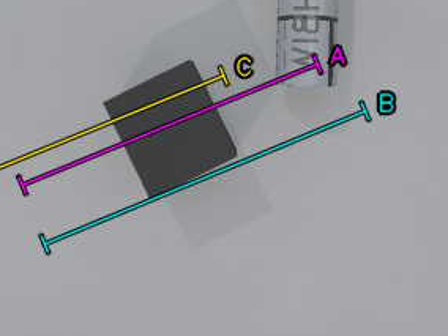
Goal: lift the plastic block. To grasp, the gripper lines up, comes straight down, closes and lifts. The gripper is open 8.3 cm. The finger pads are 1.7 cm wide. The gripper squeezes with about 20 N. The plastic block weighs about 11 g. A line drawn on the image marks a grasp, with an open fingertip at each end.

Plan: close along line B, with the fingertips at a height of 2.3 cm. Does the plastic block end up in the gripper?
No.
